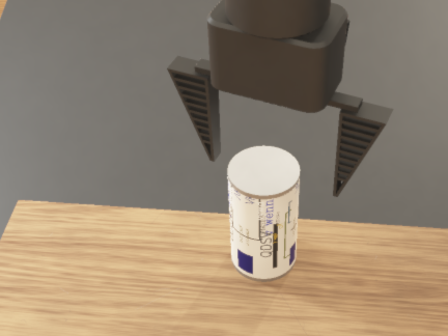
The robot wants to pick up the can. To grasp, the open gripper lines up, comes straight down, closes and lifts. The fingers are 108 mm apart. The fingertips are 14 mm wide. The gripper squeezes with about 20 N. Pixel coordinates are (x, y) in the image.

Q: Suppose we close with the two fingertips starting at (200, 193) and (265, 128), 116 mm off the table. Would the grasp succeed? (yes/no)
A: no
